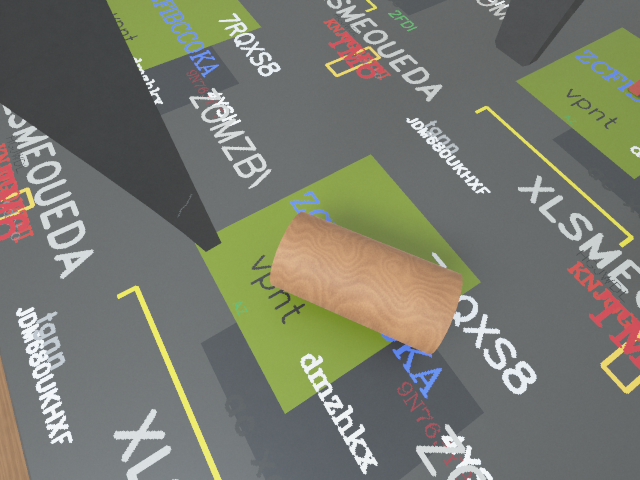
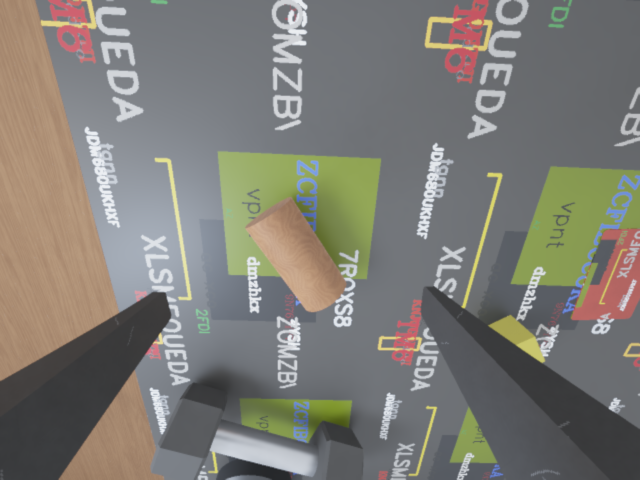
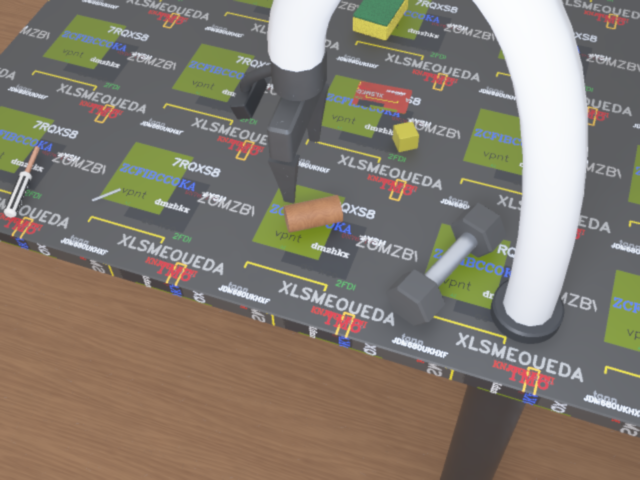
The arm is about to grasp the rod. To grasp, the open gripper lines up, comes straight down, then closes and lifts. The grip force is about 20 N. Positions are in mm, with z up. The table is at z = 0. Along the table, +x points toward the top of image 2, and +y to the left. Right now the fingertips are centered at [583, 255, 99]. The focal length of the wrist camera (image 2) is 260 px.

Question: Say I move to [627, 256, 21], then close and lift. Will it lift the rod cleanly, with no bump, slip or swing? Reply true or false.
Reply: false

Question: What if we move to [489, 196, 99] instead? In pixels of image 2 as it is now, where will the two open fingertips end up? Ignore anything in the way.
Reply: [312, 449] and [505, 444]

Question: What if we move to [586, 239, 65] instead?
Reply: [232, 262] and [428, 259]

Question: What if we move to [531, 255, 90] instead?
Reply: [198, 377] and [401, 373]

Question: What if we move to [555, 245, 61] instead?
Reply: [229, 306] and [407, 302]
